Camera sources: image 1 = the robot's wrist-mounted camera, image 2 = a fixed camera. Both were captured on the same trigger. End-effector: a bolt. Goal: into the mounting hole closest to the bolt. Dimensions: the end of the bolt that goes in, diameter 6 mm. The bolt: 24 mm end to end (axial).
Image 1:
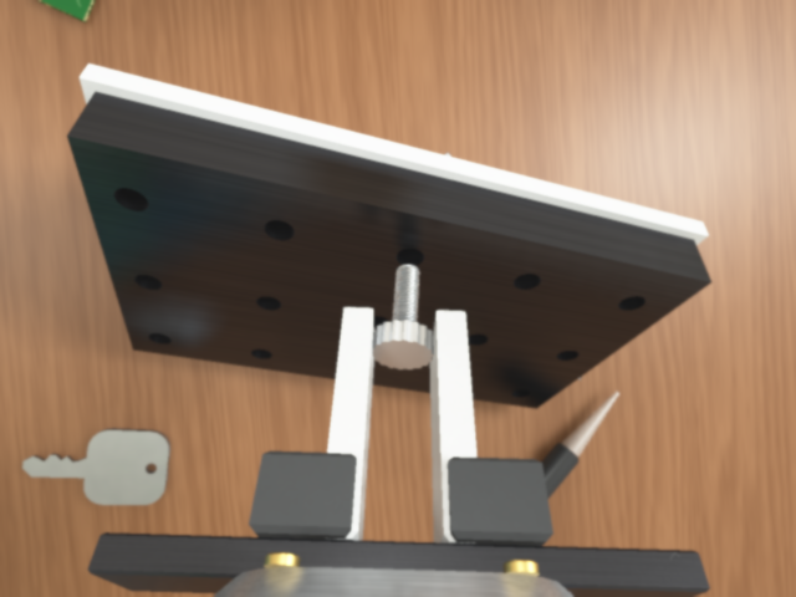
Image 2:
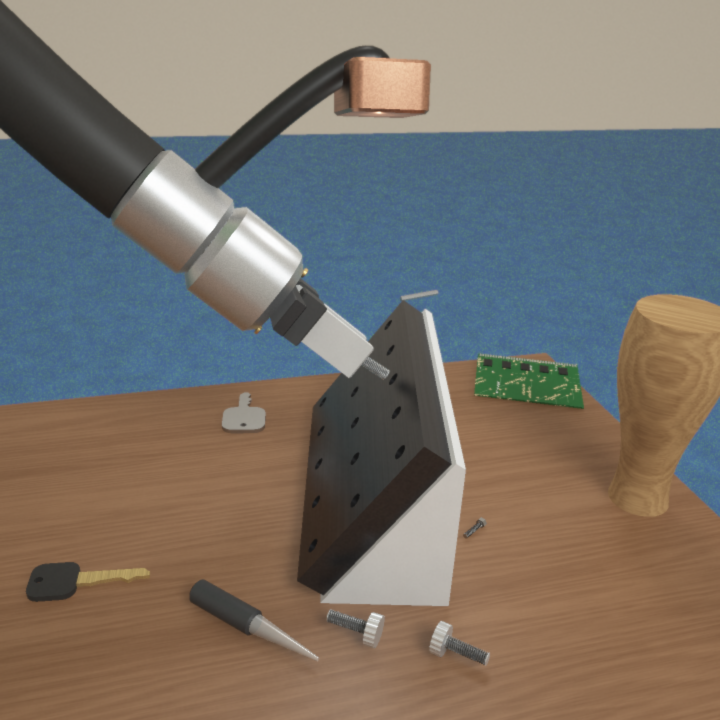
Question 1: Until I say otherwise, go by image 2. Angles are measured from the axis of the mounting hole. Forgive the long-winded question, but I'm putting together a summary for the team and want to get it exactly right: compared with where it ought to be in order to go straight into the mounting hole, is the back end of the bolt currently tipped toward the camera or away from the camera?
Away

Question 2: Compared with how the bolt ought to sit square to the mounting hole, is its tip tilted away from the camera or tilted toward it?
Toward it
